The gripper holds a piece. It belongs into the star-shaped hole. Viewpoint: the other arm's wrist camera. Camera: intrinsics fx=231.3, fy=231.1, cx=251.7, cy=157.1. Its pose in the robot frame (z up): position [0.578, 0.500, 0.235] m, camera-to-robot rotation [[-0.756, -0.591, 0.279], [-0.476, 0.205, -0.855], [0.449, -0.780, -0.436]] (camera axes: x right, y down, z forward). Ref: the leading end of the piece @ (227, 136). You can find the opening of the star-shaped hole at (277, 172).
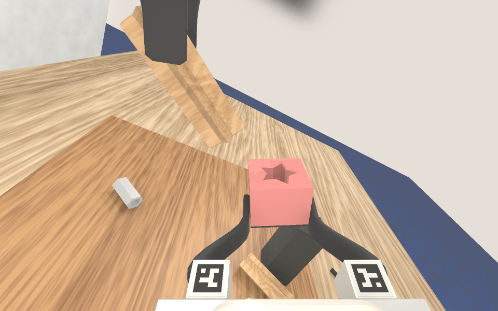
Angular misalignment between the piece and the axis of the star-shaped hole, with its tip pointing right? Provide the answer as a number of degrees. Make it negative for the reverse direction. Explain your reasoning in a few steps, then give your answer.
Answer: Tip at (227, 136)
30 mm back along its center line: (195, 88)
If it were straight, that would be at (223, 80)
The difference has a component of 28.8 px left
At about 2.01 px/mm, that's 28.8 / 2.01 = 14.3 mm
Its rear end leans asin(14.3 / 30) = 28° that way, so its tip points right
Answer: 28
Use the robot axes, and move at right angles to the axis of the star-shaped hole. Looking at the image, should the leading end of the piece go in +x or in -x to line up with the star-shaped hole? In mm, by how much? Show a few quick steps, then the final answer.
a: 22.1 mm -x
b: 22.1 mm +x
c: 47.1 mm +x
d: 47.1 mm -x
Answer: Move right ≈ 29.6 mm, along [-0.76, -0.47, 0.46]
Move away from the camera ≈ 0.7 mm, along [0.53, -0.85, 0.00]
x: 29.6 × -0.76 + 0.7 × 0.53 = -22.1 mm
Answer: a
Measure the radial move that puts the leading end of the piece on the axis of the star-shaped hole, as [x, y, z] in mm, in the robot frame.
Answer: [-22.0, -14.5, 13.5]
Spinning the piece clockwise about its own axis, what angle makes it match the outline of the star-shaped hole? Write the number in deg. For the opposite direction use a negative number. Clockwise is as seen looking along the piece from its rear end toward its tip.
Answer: -9
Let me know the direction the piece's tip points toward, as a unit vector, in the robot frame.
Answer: [-0.69, -0.46, -0.56]
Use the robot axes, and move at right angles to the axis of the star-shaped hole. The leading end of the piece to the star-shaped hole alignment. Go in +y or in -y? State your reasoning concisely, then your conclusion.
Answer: Move right ≈ 29.6 mm, along [-0.76, -0.47, 0.46]
Move away from the camera ≈ 0.7 mm, along [0.53, -0.85, 0.00]
y: 29.6 × -0.47 + 0.7 × -0.85 = -14.5 mm
Answer: -y
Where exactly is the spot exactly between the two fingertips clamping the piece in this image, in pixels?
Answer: (173, 59)
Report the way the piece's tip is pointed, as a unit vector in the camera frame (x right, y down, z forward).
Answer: [0.48, 0.75, 0.45]
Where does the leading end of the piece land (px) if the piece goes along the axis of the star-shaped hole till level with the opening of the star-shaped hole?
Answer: (229, 173)
